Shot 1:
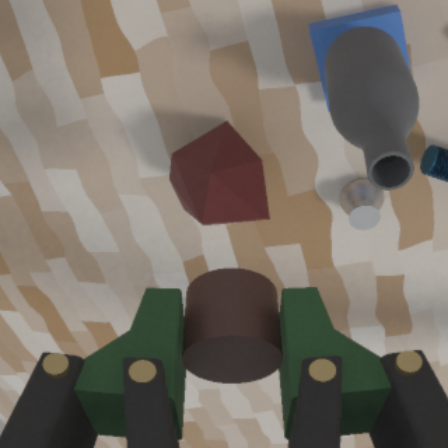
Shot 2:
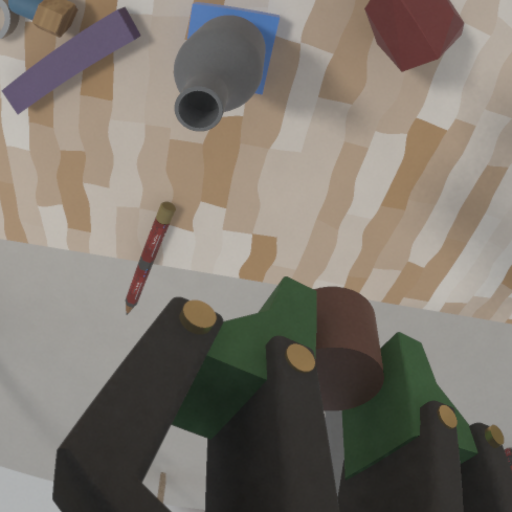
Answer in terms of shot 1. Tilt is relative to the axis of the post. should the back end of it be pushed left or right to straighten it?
left
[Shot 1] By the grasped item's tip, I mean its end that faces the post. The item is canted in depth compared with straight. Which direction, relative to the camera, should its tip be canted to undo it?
Away from the camera
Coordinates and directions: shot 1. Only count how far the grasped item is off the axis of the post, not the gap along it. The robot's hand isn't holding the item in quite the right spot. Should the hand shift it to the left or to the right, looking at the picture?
It should shift it to the right.
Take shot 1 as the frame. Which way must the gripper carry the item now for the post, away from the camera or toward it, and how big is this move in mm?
Away from the camera, 11.1 mm.
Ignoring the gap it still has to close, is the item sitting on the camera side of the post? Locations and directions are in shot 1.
Yes
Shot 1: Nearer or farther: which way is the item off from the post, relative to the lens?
Nearer
